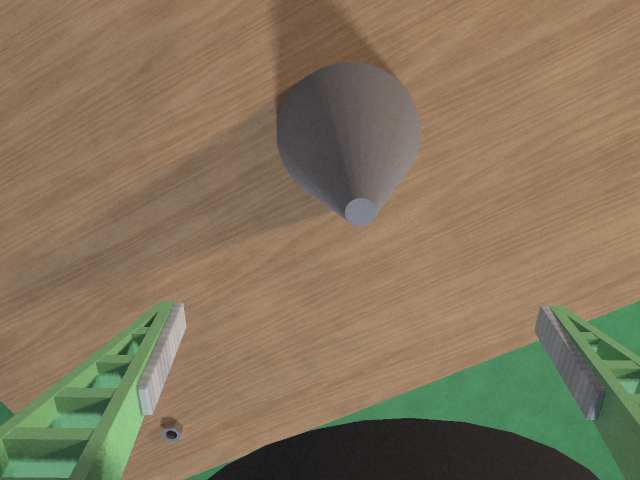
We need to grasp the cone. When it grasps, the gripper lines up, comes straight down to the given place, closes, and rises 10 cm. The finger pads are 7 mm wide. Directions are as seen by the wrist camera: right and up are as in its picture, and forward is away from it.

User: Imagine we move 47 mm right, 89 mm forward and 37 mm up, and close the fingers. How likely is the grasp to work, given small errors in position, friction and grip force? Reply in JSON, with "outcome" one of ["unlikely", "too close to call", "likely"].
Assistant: {"outcome": "unlikely"}

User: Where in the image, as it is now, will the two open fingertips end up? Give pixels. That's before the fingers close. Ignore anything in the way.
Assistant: [358, 191] and [563, 194]

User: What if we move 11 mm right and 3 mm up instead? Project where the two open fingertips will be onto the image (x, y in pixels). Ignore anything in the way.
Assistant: [232, 303] and [583, 307]

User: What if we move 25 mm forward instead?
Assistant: [207, 301] and [500, 305]

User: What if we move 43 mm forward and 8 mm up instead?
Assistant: [219, 270] and [481, 273]

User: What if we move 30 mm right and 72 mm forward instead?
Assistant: [316, 287] and [538, 289]

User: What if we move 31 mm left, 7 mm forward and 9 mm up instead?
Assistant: [66, 275] and [398, 279]

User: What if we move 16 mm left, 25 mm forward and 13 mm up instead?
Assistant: [152, 254] and [444, 257]

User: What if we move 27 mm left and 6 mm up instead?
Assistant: [71, 290] and [422, 294]
